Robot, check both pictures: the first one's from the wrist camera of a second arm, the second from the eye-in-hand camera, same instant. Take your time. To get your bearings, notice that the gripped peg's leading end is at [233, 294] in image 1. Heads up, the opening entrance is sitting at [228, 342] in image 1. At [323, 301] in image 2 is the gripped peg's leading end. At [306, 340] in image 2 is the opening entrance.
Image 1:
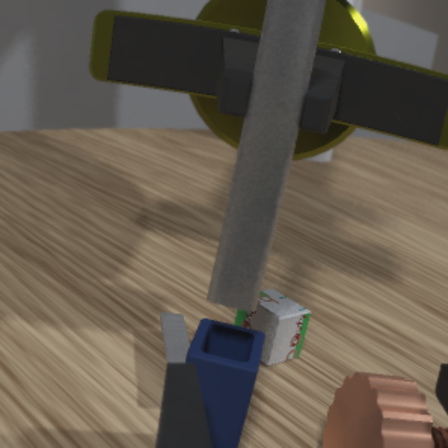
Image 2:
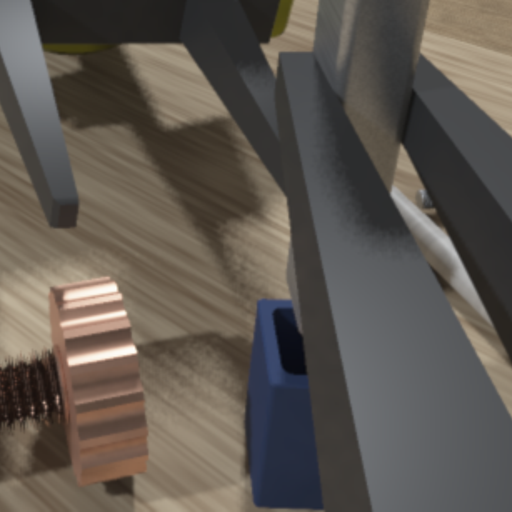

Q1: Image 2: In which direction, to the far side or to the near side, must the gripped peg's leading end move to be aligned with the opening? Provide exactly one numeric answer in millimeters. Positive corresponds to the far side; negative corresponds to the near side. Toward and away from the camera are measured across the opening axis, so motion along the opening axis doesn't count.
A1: 1
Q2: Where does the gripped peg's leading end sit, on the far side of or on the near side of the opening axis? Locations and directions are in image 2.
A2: Near side
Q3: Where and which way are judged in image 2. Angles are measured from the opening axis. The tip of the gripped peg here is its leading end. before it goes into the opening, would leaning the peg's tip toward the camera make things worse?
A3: no
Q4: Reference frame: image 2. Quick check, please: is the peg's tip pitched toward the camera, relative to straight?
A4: No
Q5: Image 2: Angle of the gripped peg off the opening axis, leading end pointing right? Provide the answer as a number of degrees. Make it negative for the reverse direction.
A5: 1
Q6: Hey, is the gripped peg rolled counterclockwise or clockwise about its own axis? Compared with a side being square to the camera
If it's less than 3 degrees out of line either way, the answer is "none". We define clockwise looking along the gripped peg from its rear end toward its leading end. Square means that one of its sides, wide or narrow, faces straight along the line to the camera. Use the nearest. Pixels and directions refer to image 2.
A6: Counterclockwise
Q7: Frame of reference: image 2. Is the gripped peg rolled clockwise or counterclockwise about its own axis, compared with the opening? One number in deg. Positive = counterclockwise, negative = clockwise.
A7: 3
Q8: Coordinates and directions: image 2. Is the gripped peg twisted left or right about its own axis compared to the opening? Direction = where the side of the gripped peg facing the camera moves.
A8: Right
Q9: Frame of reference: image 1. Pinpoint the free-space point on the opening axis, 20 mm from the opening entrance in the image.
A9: [245, 263]
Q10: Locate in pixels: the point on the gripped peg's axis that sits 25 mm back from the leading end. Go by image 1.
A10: [257, 190]
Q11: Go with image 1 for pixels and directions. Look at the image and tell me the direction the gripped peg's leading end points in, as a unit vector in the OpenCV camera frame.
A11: [-0.15, 0.86, 0.49]
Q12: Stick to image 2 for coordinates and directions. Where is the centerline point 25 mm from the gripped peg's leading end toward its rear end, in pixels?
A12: [339, 195]
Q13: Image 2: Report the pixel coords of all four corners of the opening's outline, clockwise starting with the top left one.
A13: [270, 307], [329, 308], [346, 376], [282, 374]
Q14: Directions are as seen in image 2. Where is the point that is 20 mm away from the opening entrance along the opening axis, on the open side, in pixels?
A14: [319, 261]
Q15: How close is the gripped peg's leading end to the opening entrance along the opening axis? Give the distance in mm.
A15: 11 mm
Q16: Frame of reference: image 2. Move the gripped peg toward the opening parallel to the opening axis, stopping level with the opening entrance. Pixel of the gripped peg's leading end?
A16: [315, 346]
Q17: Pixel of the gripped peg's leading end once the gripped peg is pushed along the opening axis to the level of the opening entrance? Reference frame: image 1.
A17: [223, 338]
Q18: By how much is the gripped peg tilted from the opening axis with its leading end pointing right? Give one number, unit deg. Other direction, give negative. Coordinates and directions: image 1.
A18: -1
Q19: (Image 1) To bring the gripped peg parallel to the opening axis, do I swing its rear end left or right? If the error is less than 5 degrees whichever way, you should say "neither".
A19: neither
